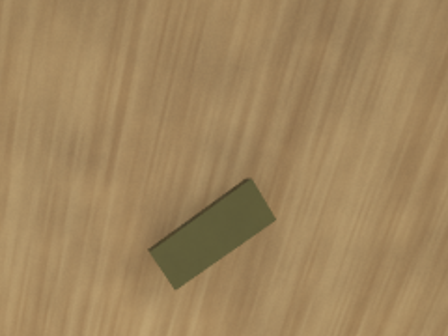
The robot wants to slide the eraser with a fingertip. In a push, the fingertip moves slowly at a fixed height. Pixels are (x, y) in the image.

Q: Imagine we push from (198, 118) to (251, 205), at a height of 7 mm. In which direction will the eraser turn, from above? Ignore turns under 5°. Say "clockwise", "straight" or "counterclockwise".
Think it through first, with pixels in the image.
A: In the image, it goes mostly down.
The center of mass is at (210, 235).
The push's line passes right of the center of mass.
Pushing down, right of the center of mass, turns it clockwise.
Answer: clockwise
